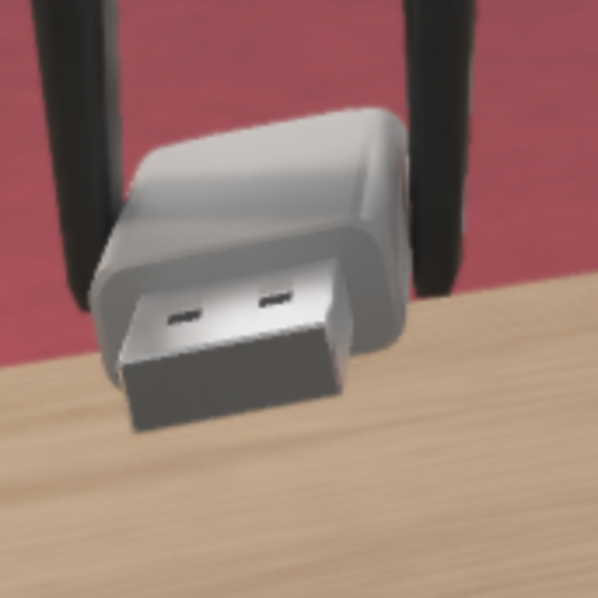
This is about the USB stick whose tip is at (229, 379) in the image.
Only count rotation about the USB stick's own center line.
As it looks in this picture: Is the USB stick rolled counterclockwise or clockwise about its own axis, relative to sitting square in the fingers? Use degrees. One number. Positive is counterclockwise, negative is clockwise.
+8.6
